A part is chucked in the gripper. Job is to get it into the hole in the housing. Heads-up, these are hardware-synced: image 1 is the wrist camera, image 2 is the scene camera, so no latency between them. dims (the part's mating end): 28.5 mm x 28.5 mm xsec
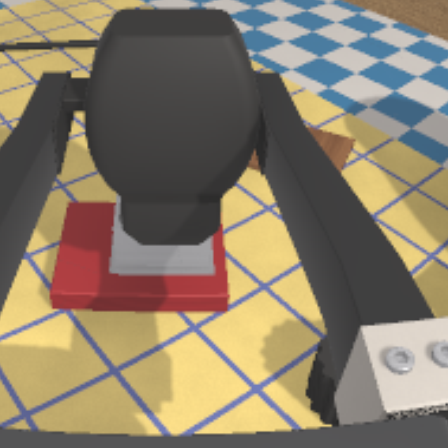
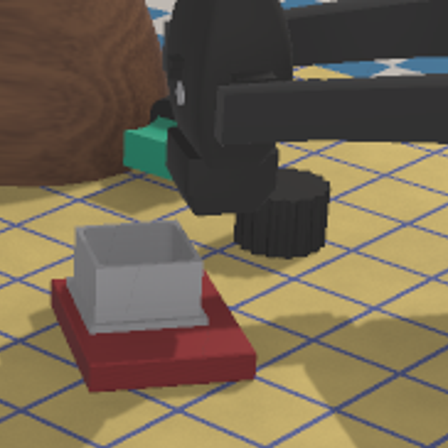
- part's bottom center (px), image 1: (170, 223)
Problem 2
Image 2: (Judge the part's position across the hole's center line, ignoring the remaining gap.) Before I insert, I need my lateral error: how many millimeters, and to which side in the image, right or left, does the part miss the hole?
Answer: 24 mm, right
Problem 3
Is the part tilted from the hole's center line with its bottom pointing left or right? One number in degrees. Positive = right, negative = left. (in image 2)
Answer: 0
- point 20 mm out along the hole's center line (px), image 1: (162, 153)
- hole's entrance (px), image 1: (162, 198)
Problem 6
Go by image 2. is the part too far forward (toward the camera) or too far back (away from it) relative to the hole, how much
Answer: too far back, 9 mm
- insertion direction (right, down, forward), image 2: [0.01, 0.83, 0.55]
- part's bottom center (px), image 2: (218, 201)
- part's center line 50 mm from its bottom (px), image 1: (171, 83)
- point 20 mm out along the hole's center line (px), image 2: (140, 182)
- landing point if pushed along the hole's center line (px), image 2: (216, 234)
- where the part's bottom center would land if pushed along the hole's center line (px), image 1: (169, 247)
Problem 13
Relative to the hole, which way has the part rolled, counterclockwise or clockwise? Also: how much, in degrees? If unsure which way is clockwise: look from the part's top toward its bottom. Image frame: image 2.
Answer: counterclockwise, 1°
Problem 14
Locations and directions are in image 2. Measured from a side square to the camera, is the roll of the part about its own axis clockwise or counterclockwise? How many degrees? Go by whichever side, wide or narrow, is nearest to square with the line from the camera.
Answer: counterclockwise, 17°
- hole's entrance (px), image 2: (137, 243)
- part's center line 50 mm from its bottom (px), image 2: (229, 42)
